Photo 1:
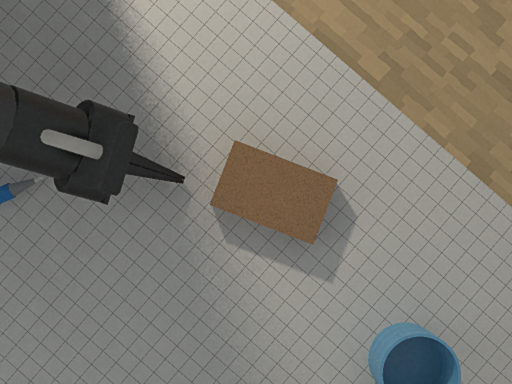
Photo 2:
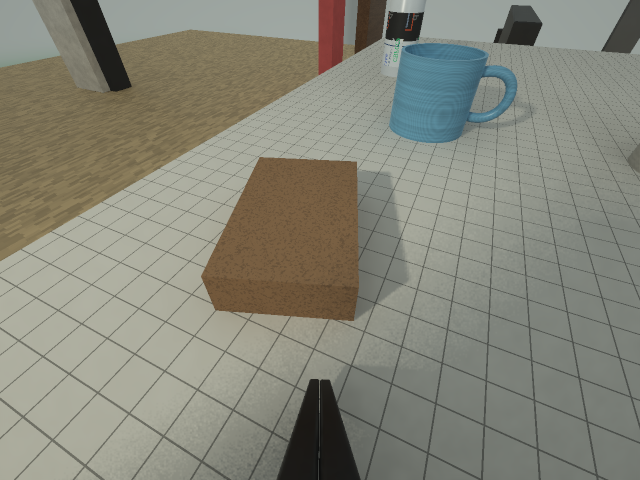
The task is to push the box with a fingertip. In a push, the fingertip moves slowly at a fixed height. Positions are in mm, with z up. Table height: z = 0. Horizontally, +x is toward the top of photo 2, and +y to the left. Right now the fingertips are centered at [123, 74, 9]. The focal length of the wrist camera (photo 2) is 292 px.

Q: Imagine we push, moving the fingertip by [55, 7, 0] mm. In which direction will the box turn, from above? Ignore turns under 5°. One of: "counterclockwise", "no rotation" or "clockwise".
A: no rotation

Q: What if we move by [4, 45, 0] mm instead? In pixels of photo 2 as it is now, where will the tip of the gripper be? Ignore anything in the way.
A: [214, 381]
